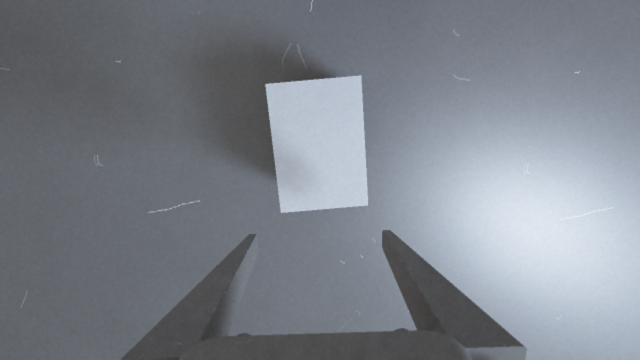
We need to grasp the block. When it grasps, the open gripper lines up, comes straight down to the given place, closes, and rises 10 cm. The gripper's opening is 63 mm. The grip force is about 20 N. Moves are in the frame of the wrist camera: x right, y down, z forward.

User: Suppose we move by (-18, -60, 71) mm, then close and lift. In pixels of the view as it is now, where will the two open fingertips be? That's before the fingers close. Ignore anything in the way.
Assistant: (252, 141) and (338, 139)

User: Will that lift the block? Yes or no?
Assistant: No

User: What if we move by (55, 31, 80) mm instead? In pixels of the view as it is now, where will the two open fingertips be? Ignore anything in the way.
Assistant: (351, 262) and (434, 260)

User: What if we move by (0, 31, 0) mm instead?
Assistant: (257, 304) and (382, 300)
